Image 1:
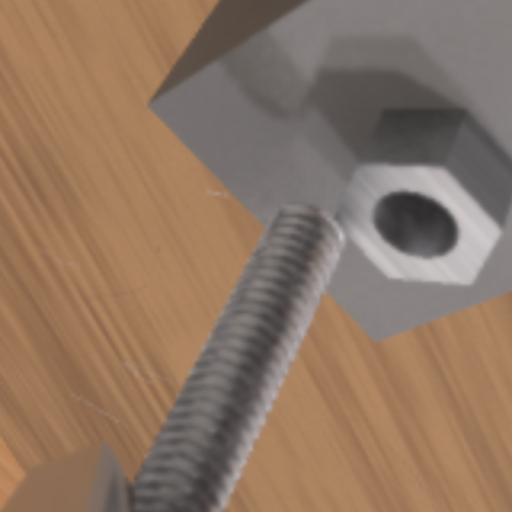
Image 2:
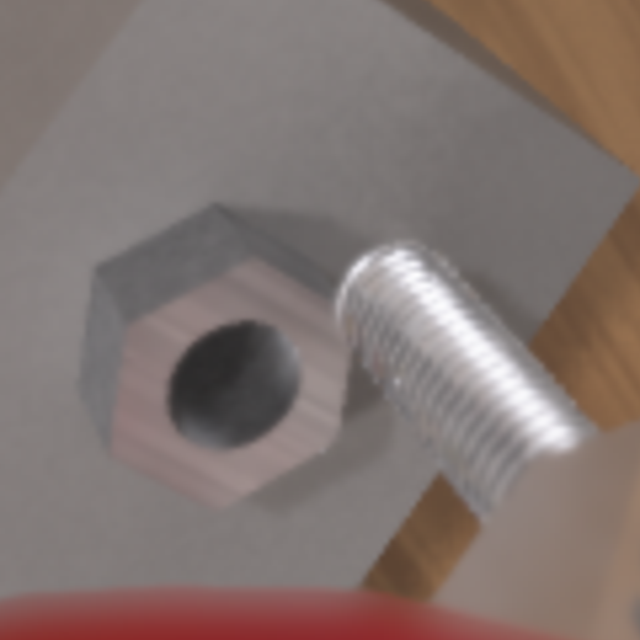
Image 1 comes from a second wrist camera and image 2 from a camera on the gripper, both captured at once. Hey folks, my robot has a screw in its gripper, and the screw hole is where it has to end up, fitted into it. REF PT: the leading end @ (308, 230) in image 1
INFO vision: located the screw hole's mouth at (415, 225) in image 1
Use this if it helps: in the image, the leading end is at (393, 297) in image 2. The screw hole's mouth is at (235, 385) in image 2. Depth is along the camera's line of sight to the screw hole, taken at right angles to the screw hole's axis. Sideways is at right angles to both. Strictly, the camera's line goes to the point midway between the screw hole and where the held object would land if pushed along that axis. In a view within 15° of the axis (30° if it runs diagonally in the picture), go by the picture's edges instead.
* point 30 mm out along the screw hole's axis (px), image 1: (316, 469)
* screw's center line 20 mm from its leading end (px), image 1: (236, 377)
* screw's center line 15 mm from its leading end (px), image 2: (480, 404)
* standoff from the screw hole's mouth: 1.1 mm
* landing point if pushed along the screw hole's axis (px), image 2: (387, 289)
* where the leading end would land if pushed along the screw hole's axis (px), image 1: (312, 223)
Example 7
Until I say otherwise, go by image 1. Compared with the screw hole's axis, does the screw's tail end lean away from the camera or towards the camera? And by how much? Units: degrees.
0 degrees
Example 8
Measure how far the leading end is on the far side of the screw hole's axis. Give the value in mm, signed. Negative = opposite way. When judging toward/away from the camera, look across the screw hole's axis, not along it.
5.9
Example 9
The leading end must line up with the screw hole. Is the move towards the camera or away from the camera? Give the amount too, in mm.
5.9 mm towards
